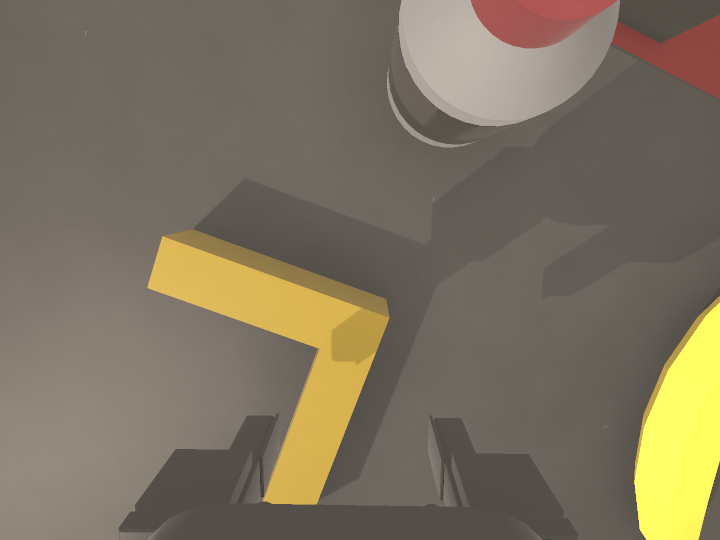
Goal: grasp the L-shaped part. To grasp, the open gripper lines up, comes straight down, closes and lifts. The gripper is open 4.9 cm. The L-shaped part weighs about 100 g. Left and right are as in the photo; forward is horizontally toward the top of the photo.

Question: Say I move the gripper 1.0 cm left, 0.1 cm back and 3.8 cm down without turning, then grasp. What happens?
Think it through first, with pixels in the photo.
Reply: Open fingertips: (271, 386) and (390, 387)
Their height above the table: 2.1 cm
Way in: clear.
The fingers overlap it by 1.0 cm from their tips.
Width at the pads: 2.5 cm
Once gripped, the pads press on it about 5° from head-on.
Weight: about 100 g
Center of mass: (294, 367), 1.7 cm horizontally from the middle of where it's gripped
The pads can hold that.
Answer: It's held firmly, and lifts cleanly.
